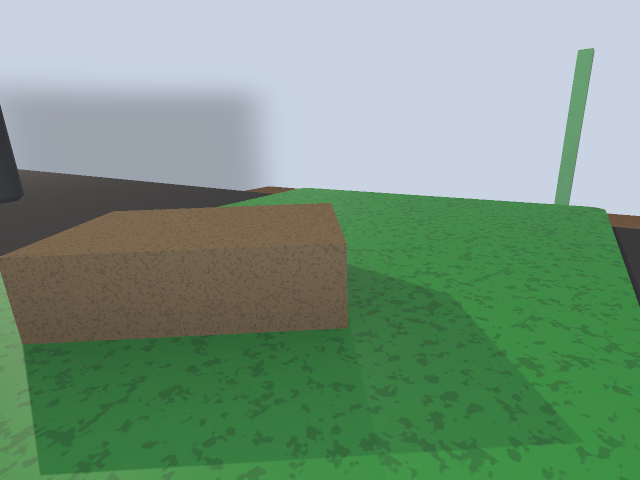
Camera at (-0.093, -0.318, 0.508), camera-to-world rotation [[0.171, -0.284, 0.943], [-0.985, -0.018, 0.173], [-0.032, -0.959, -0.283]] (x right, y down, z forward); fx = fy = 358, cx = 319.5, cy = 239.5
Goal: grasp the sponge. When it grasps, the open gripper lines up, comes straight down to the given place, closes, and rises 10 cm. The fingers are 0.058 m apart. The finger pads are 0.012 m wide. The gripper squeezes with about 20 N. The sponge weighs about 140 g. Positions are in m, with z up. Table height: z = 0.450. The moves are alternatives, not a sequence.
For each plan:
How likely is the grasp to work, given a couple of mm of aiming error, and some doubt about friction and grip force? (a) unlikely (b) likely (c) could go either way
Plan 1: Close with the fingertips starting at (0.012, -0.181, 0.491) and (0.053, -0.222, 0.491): a
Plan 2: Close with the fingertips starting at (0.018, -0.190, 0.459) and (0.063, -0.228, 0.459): a
